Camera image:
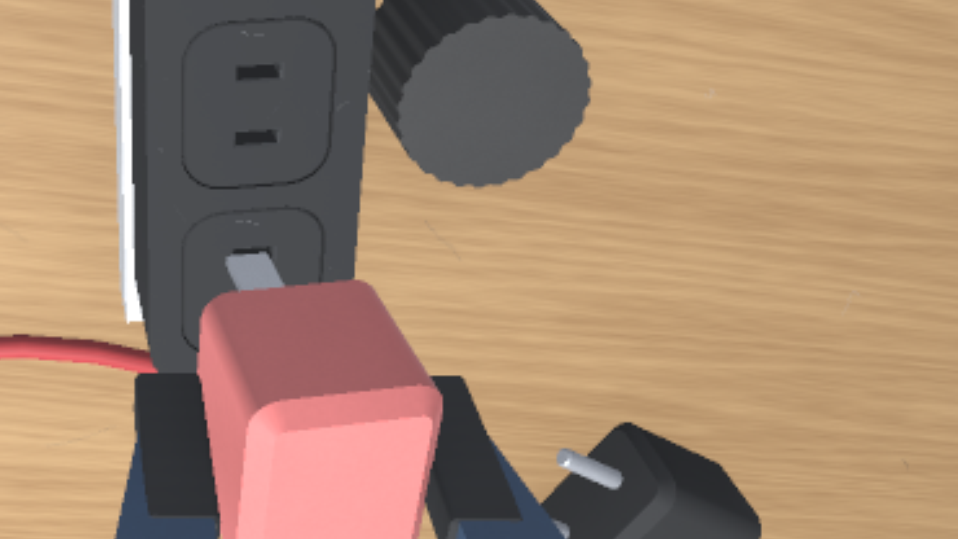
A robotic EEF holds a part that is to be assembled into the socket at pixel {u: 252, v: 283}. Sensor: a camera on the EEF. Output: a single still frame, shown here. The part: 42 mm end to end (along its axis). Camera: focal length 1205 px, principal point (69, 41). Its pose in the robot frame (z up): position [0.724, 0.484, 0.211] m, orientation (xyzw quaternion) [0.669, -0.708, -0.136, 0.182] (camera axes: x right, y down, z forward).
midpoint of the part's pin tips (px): (242, 291)
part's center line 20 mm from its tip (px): (284, 379)
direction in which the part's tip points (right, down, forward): [-0.17, -0.43, 0.89]
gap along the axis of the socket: 29 mm
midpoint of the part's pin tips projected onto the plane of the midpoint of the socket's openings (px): (208, 188)
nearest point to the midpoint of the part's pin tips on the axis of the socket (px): (290, 393)

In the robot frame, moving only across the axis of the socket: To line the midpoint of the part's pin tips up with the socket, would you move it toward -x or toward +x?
-x

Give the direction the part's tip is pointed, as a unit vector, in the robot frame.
[0.00, 0.09, -1.00]

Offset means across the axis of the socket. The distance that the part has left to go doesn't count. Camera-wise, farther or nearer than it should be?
Nearer

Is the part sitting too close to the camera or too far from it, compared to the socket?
Too close

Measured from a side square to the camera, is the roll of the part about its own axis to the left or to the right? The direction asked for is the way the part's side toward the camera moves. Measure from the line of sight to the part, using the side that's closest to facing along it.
right

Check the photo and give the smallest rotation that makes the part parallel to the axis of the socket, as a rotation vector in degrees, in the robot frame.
[-5, 0, 0]
